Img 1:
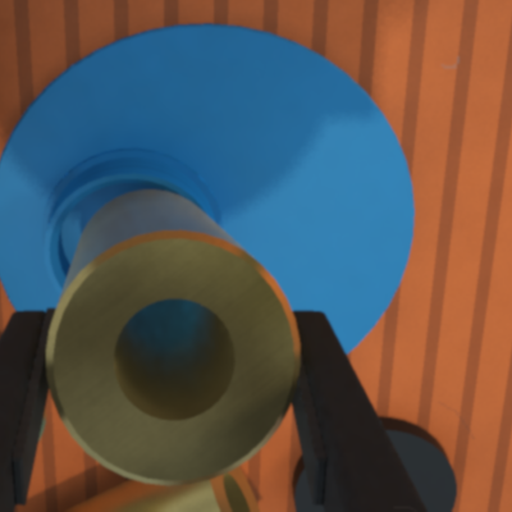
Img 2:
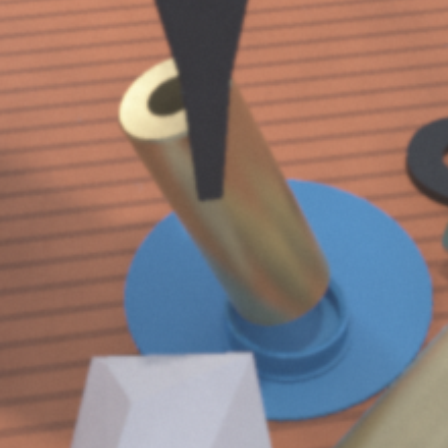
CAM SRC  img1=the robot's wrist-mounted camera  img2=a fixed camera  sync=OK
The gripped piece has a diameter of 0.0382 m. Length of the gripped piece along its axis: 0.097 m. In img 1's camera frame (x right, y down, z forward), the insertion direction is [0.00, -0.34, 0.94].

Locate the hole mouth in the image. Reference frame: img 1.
(131, 253)
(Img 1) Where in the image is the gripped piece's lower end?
(149, 263)
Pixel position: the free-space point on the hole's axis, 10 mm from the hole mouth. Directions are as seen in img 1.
(129, 272)
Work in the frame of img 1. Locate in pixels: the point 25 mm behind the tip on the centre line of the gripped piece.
(154, 279)
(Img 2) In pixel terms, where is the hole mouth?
(286, 306)
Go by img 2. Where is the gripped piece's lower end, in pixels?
(280, 282)
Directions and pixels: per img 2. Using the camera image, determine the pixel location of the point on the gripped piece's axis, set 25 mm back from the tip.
(256, 240)
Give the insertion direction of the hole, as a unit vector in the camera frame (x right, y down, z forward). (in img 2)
[-0.01, 0.65, 0.76]
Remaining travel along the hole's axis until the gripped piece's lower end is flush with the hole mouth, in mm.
8 mm
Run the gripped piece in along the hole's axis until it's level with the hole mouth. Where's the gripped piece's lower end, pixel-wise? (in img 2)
(280, 296)
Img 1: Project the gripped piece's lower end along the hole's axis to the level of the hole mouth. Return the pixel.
(150, 248)
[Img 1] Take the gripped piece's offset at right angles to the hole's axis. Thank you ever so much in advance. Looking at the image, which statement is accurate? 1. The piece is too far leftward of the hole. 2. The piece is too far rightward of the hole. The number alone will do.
2
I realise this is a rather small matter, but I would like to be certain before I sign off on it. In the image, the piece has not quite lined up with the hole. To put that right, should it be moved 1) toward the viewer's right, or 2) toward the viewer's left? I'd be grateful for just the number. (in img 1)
2
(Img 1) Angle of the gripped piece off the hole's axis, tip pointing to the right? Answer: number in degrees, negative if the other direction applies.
-2
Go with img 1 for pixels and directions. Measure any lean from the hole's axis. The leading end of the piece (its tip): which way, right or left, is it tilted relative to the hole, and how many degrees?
Left, 2°
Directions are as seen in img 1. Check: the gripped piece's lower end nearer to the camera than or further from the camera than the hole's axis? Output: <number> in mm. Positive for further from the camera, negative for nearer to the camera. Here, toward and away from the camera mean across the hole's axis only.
-2
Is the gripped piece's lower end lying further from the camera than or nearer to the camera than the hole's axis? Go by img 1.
nearer
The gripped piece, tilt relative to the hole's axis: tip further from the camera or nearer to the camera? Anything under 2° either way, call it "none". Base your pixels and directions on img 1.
further
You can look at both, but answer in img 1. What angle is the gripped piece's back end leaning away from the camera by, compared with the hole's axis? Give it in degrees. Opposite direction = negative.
-21
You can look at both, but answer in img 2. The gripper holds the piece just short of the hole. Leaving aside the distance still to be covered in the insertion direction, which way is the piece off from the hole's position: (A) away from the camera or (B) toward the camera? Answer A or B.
A
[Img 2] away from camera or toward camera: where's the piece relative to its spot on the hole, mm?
away from camera, 5 mm
